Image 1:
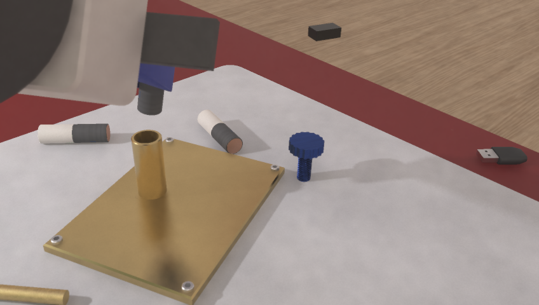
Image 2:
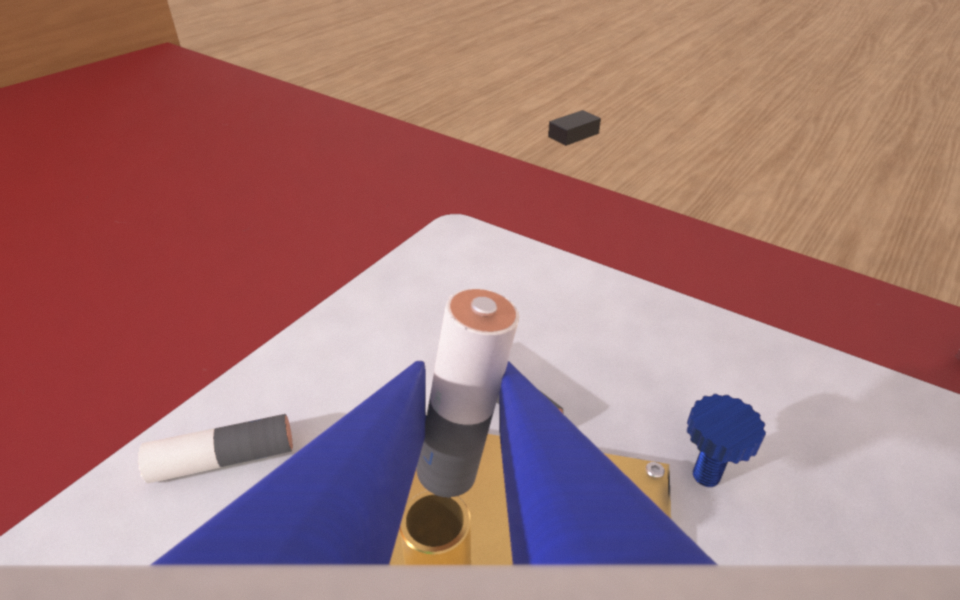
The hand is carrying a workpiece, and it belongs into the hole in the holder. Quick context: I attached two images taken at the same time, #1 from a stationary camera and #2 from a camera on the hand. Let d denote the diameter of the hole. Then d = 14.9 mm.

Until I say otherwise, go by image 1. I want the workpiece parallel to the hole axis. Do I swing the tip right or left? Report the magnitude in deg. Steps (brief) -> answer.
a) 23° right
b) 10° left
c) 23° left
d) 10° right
Tip at (149, 109)
10 mm back along its center line: (151, 94)
If it were straight, that would be at (148, 94)
The difference has a component of 3.1 px right
At about 1.76 px/mm, that's 3.1 / 1.76 = 1.8 mm
Its rear end leans asin(1.8 / 10) = 10° that way, so its tip points left
Answer: d
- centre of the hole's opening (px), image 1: (146, 136)
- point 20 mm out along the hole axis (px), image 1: (143, 107)
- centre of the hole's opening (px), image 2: (434, 519)
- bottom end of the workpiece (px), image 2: (446, 472)
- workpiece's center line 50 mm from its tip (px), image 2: (483, 309)
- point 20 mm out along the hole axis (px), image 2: (431, 473)
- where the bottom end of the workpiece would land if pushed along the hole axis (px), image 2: (448, 516)
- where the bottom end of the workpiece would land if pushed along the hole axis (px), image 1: (152, 136)

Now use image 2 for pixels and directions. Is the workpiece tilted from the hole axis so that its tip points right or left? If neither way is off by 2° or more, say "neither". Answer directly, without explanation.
left
